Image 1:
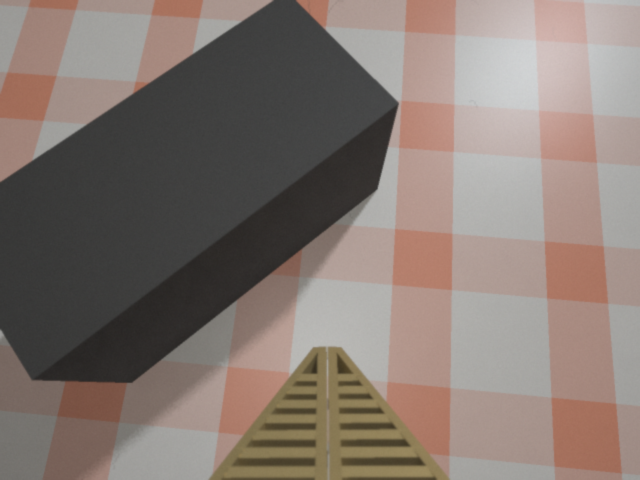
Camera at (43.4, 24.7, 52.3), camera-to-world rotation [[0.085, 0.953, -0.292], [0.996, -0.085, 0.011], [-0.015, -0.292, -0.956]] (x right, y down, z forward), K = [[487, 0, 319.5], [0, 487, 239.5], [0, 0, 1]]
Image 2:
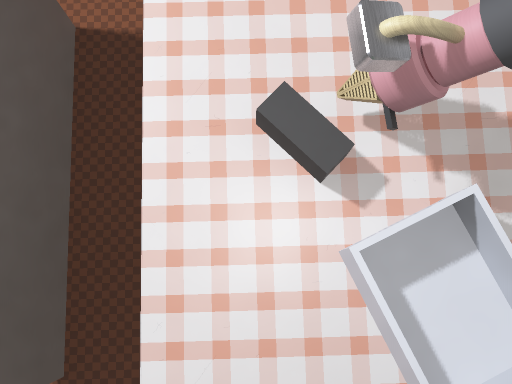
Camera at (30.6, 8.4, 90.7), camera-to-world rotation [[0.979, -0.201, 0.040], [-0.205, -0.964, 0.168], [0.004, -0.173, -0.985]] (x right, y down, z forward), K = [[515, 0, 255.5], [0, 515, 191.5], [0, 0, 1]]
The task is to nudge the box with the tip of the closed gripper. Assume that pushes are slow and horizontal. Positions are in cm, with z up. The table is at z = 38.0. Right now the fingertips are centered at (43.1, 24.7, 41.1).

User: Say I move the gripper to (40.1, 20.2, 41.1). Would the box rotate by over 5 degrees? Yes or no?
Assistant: Yes

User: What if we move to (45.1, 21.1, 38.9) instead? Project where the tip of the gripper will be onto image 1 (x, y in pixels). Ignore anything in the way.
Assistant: (191, 471)

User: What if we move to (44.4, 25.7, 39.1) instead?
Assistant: (368, 423)
